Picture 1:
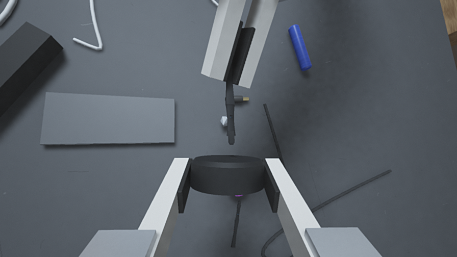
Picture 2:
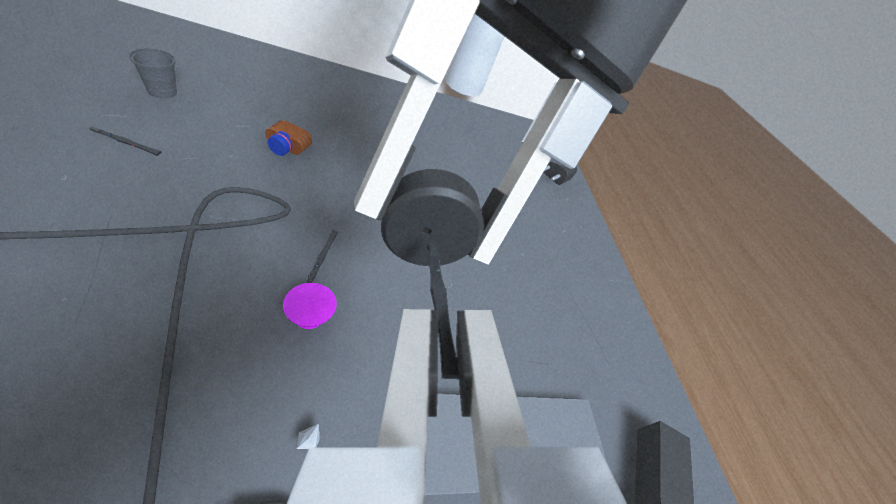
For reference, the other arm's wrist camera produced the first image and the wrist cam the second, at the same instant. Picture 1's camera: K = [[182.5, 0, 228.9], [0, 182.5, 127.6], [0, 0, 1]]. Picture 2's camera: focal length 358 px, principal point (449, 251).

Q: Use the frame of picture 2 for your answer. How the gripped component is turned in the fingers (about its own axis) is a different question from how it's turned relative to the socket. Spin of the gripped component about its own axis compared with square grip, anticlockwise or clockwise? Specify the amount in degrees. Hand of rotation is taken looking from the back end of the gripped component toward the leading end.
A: Unclear from this view: somewhere between 27 deg clockwise and 10 deg anticlockwise. I'd look again from closer, or from another side.
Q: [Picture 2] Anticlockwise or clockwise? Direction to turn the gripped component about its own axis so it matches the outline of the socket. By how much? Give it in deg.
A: Unclear from this view: somewhere between 46 deg clockwise and 8 deg clockwise. A closer look or another angle would help.
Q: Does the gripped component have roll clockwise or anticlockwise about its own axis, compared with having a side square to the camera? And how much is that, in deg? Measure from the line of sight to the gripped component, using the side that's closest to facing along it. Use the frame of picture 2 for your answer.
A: Unclear from this view: somewhere between 42 deg clockwise and 4 deg clockwise. A closer look or another angle would help.
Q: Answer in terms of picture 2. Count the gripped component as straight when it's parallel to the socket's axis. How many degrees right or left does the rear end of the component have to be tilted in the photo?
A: 4° left.
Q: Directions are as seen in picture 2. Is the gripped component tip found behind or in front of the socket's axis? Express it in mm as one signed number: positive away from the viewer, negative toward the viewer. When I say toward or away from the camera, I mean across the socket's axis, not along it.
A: -1
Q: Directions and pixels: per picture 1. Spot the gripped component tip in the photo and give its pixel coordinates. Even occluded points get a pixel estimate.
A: (231, 144)
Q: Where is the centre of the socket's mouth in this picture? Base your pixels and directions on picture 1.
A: (232, 158)
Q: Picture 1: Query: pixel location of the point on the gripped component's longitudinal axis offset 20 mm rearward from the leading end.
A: (230, 112)
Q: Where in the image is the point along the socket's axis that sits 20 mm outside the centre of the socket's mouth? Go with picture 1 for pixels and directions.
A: (233, 126)
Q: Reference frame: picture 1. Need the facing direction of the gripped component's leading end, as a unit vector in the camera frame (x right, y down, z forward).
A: [0.04, 1.00, -0.02]
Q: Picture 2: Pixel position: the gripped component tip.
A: (431, 243)
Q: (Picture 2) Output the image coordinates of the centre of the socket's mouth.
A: (426, 231)
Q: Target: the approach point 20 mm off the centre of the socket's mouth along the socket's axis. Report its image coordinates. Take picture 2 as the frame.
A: (428, 264)
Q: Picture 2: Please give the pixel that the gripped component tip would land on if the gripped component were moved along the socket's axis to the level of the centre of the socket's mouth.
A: (430, 230)
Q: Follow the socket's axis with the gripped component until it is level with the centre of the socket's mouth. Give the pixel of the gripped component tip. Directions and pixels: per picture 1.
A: (231, 158)
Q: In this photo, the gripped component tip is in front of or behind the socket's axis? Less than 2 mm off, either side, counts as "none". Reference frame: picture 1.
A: none
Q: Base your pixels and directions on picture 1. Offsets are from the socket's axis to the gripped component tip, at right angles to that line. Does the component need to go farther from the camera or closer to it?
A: Farther from the camera, by 1 mm.
